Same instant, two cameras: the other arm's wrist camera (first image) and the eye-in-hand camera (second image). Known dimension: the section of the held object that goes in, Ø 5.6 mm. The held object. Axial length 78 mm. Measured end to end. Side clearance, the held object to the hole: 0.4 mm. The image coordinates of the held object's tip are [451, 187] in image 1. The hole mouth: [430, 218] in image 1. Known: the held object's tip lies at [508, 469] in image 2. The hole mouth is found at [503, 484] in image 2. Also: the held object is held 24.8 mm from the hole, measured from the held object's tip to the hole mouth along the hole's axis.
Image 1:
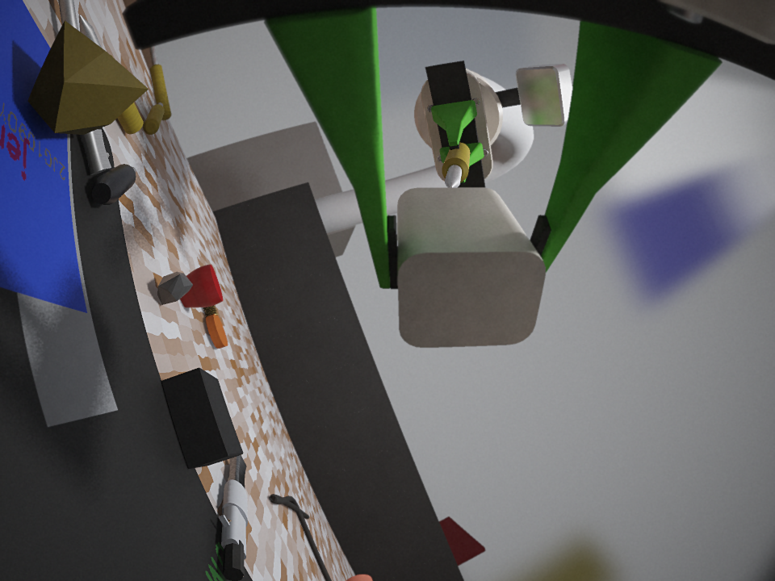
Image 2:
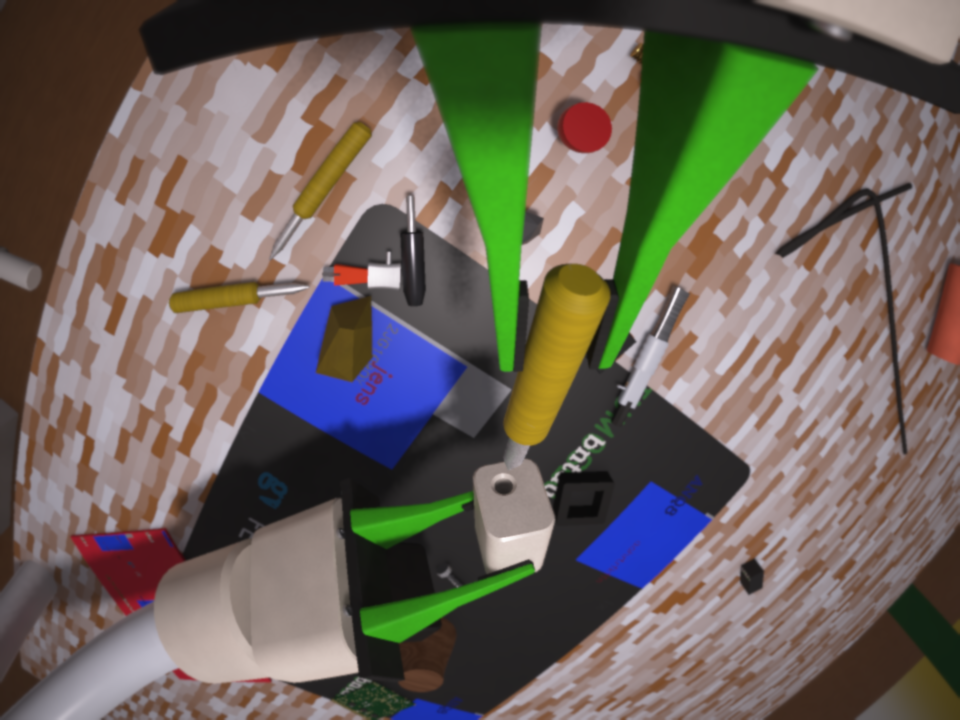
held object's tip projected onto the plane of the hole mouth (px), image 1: [461, 213]
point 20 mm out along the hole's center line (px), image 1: [425, 196]
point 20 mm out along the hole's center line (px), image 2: [505, 452]
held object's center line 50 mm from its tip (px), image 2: [545, 375]
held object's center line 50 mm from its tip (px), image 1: [457, 161]
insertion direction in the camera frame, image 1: [-0.02, 0.54, -0.84]
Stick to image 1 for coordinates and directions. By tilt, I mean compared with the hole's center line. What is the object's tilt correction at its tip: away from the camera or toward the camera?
The tip needs 7° away from the camera.
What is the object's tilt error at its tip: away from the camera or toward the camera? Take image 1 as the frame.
The tip is off by 7° toward the camera.
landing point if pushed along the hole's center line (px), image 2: [505, 508]
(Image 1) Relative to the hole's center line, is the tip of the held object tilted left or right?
left
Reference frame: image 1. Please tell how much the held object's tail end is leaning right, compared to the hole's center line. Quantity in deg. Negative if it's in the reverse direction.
9
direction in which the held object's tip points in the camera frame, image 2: [-0.09, 0.56, 0.82]
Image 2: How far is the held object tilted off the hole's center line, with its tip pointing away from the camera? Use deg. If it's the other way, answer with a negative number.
9
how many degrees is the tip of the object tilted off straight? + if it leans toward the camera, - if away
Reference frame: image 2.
-9°
